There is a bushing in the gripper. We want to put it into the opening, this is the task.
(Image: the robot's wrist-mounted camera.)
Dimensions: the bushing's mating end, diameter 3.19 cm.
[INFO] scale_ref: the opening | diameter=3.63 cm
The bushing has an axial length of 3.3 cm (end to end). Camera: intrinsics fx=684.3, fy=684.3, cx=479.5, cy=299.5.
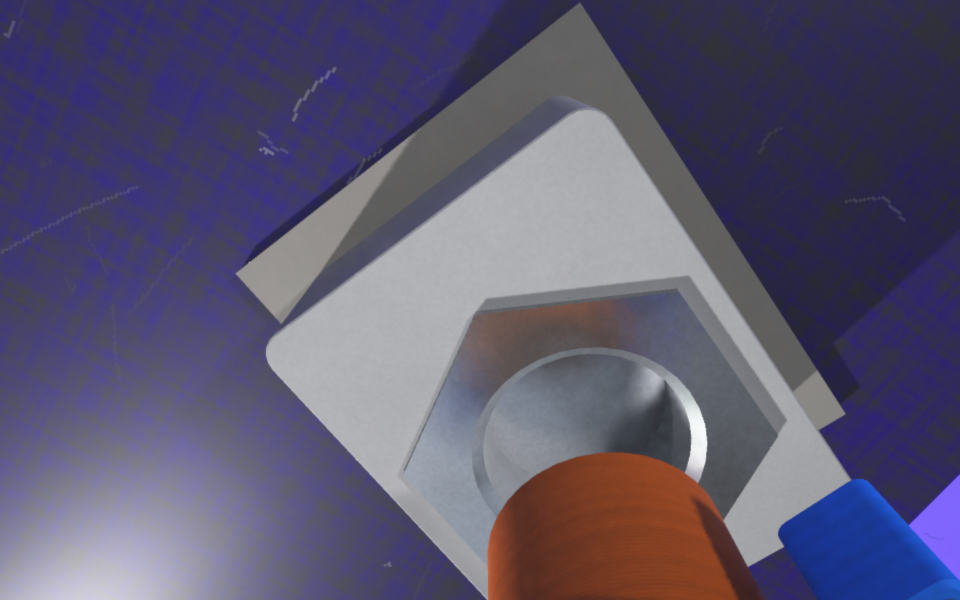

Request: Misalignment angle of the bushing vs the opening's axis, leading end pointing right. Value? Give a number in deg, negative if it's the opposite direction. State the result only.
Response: 0
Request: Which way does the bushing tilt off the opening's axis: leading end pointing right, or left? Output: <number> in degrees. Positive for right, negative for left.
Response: 0
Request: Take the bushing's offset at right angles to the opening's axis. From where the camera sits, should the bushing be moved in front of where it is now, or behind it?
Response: behind
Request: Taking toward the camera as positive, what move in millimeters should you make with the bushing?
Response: -2 mm
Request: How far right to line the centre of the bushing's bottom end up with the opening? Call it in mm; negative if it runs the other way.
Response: +1
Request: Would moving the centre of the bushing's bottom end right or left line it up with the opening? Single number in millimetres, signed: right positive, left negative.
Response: +1
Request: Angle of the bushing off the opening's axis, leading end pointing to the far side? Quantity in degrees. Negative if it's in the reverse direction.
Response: 0
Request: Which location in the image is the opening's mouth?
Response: [588, 455]
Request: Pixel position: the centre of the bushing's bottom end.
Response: [605, 555]
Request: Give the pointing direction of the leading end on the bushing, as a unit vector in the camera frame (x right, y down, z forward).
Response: [0.00, -0.33, 0.94]
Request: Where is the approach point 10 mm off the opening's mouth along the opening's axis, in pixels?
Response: [598, 489]
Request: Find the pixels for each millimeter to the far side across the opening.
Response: 5.0
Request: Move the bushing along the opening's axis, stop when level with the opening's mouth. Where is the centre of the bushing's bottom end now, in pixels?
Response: [578, 449]
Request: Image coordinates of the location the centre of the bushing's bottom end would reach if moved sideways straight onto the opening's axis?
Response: [618, 562]
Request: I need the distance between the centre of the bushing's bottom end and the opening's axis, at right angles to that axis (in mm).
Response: 2 mm
